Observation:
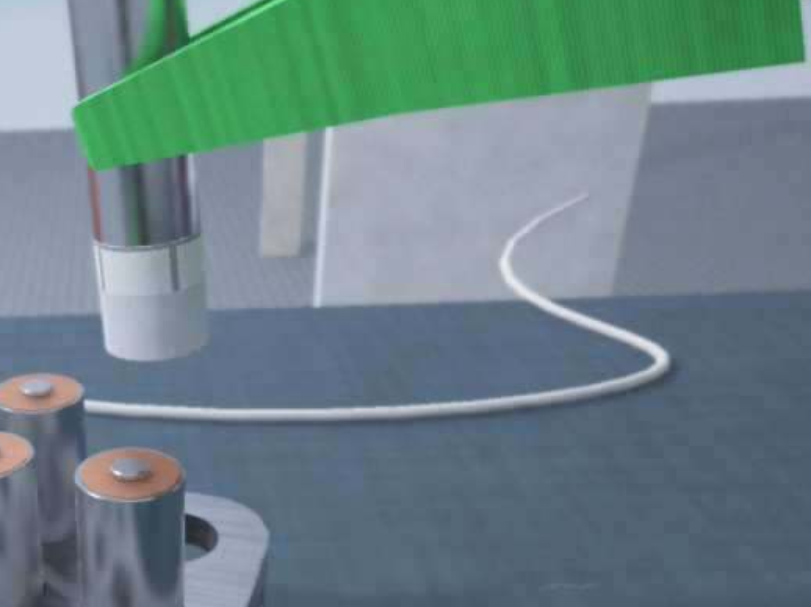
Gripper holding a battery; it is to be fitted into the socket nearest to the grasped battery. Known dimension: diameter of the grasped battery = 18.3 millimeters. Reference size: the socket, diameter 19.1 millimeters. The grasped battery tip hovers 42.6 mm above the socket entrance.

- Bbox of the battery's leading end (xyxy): [106, 324, 208, 362]
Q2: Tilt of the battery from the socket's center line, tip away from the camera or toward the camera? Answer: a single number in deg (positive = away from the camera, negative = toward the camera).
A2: -1
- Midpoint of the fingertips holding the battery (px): [98, 122]
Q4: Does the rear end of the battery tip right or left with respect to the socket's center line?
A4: Left
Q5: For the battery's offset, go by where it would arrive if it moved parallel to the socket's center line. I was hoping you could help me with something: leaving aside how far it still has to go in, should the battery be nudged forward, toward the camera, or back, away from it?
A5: back
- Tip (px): [157, 343]
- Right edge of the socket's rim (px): [218, 536]
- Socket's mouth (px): [170, 536]
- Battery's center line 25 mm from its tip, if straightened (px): [156, 202]
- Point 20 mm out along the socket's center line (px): [170, 447]
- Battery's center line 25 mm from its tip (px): [144, 202]
